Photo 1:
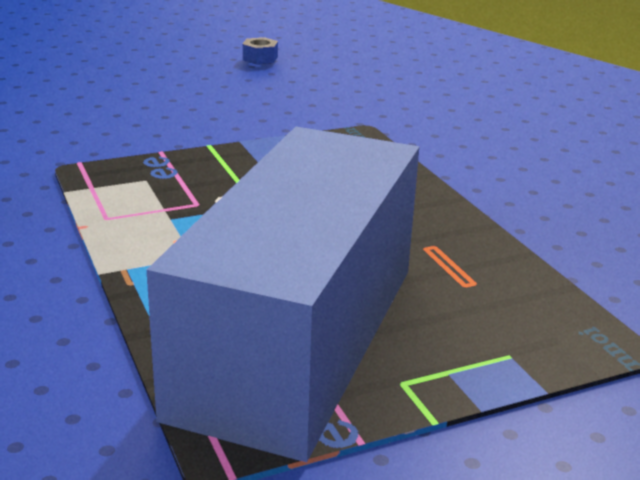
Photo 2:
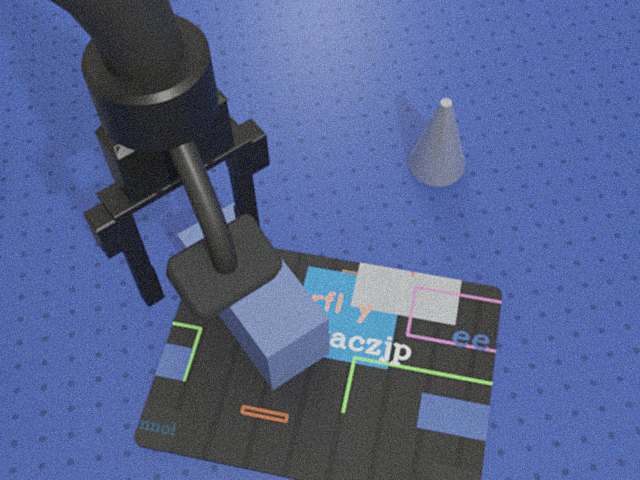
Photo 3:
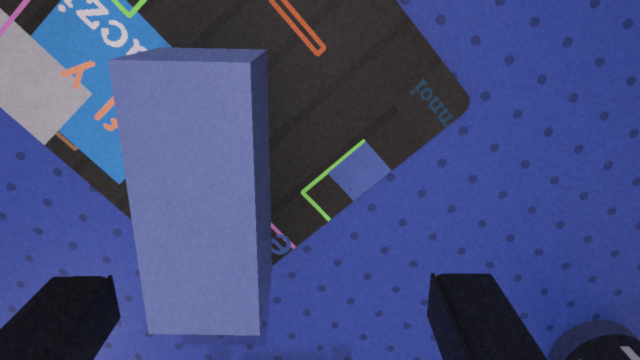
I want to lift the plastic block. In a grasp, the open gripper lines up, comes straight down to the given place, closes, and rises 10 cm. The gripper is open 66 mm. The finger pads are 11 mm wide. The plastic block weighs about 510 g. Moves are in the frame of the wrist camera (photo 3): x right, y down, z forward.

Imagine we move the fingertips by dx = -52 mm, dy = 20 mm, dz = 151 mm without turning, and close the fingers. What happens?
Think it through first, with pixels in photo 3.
Open fingertips: [148, 260] and [267, 259]
Their height above the table: 45 mm
Way in: clear.
The fingers overlap it by 21 mm from their tips.
Width at the pads: 59 mm
Once gripped, the pads press on it head-on.
Weight: about 510 g
Center of mass: [209, 188], 38 mm horizontally from the middle of where it's gripped
The pads can hold that.
Answer: It's held firmly, and lifts cleanly.
